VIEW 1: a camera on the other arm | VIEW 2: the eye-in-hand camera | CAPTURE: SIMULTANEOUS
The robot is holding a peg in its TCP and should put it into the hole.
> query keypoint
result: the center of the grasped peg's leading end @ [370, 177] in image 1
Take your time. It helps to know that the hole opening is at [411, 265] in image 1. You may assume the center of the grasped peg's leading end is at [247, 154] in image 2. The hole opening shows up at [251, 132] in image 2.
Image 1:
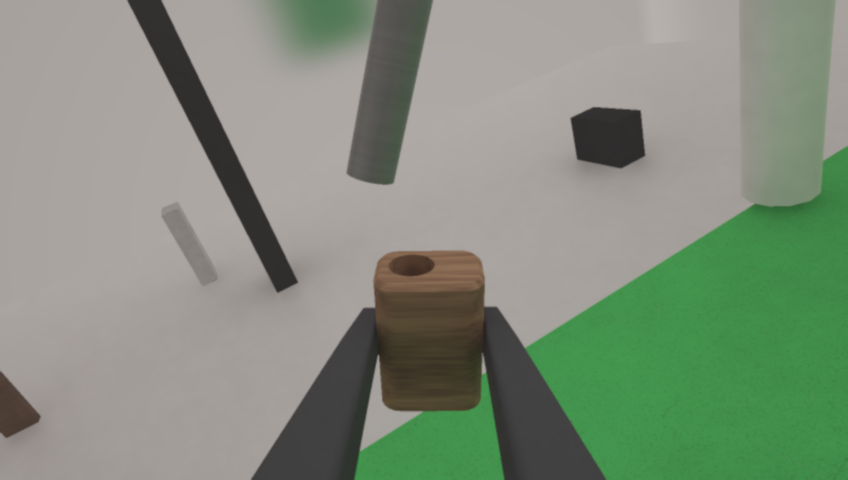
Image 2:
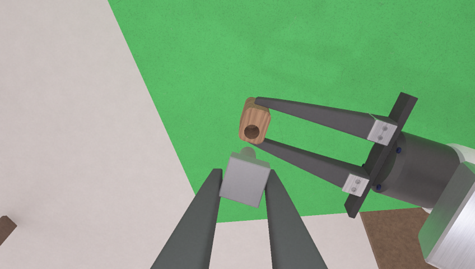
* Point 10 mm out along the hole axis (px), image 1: [410, 230]
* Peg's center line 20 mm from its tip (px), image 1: [386, 95]
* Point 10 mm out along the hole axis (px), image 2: [251, 136]
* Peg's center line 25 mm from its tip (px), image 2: [246, 161]
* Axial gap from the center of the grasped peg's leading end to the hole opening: 24.5 mm
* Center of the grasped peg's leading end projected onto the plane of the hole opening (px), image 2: [247, 142]
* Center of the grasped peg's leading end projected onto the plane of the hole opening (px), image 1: [376, 264]
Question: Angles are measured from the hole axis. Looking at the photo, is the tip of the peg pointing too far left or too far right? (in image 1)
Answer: It's pointing too far left.
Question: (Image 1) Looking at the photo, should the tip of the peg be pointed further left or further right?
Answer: It should be pointed further right.
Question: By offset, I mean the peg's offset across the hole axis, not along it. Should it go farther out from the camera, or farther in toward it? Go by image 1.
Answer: Farther in toward the camera, 1.6 mm.
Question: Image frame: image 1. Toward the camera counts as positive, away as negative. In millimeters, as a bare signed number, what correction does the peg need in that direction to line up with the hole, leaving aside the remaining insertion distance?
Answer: 1.6
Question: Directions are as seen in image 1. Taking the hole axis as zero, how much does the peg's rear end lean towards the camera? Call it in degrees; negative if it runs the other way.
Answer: -4
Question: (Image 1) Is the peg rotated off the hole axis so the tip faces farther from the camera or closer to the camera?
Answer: Closer
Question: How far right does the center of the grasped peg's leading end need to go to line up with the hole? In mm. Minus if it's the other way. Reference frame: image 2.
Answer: +3.4
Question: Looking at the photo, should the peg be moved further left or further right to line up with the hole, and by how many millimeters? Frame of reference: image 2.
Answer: Further right, 3.4 mm
